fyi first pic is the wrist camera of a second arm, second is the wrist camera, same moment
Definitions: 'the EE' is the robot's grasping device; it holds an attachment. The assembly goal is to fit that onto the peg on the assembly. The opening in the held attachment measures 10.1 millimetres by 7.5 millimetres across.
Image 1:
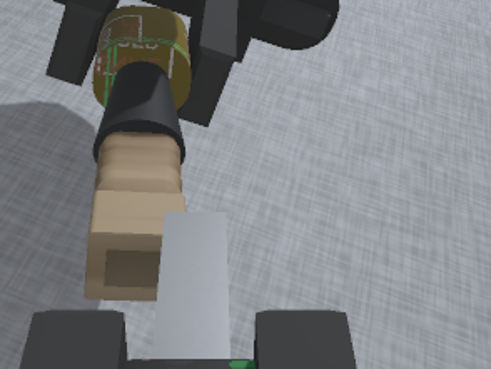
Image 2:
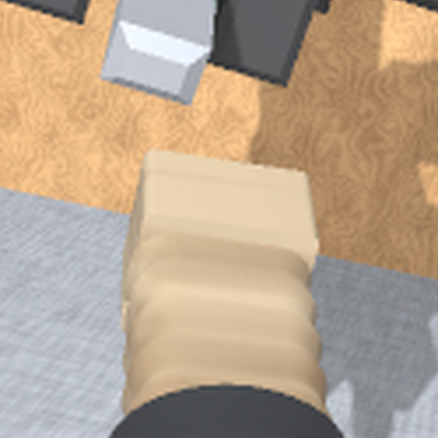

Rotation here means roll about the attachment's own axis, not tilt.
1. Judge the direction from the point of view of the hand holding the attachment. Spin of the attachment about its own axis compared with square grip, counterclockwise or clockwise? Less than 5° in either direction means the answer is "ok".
Clockwise
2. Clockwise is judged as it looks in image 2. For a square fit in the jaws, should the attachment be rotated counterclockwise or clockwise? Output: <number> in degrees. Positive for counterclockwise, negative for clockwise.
12.7
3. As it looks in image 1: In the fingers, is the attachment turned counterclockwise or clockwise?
Counterclockwise
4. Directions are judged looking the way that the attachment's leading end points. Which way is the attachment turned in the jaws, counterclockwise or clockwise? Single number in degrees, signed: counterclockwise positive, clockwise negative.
-12.7
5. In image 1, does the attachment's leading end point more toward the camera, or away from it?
Toward
